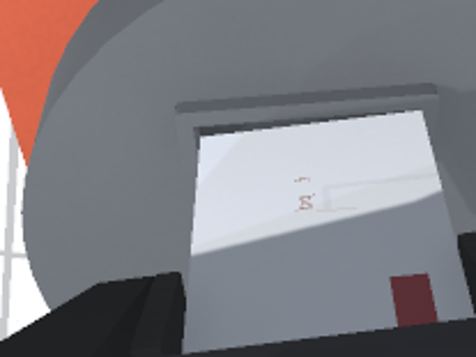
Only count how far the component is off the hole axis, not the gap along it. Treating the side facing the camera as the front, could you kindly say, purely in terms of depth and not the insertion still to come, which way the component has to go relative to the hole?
Toward the back
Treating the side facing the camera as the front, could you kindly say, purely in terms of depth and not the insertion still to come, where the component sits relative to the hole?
In front of it
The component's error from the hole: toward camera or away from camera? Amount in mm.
Toward camera, 5.3 mm.
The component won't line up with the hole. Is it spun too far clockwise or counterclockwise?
It's spun 5° too far counterclockwise.
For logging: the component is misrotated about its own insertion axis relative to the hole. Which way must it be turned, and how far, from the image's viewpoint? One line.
clockwise 5 degrees
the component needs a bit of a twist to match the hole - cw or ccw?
cw
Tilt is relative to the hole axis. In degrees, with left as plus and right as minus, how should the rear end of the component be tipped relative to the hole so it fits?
-2°
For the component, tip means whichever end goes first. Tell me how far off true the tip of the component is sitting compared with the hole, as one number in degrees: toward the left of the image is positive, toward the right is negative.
-2°
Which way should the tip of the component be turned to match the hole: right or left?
Left
